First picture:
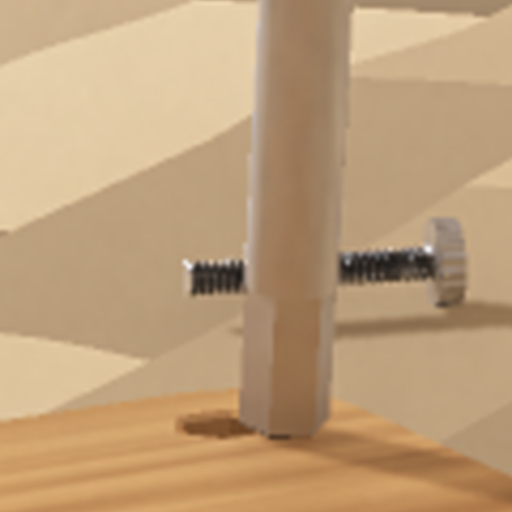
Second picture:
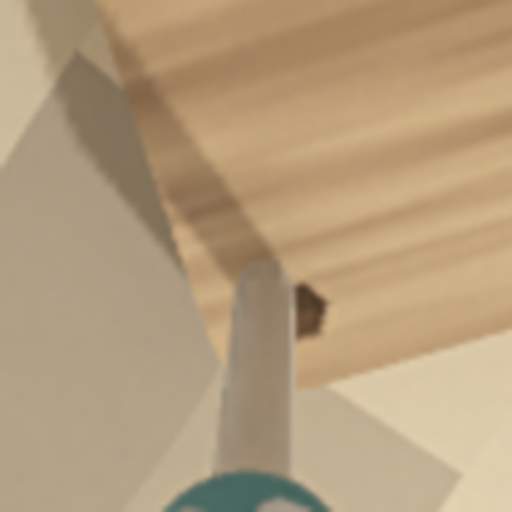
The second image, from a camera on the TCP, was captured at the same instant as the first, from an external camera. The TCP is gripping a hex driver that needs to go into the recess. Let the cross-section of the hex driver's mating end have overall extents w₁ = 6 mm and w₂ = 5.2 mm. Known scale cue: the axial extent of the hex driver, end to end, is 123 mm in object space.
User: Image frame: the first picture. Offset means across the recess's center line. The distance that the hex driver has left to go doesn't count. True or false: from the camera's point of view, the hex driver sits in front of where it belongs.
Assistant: True
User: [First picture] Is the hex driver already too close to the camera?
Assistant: Yes
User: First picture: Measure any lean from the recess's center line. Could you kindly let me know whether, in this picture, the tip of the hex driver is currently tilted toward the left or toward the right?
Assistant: The tip is tilted toward the left.
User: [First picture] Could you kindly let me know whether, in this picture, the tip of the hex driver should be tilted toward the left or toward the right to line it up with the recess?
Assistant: The tip should be tilted toward the right.
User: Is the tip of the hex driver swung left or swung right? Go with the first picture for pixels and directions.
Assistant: It's swung left.
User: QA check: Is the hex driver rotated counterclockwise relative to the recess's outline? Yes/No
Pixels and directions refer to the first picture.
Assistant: No
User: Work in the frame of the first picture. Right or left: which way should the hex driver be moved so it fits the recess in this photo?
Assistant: left
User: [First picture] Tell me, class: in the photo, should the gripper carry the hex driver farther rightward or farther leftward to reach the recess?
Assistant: It should carry it farther leftward.
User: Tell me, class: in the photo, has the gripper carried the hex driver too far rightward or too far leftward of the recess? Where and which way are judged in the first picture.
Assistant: It has carried it too far rightward.
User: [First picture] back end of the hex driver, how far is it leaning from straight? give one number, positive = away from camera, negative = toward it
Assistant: -8°
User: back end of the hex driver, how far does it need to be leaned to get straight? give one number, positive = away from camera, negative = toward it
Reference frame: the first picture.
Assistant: +8°
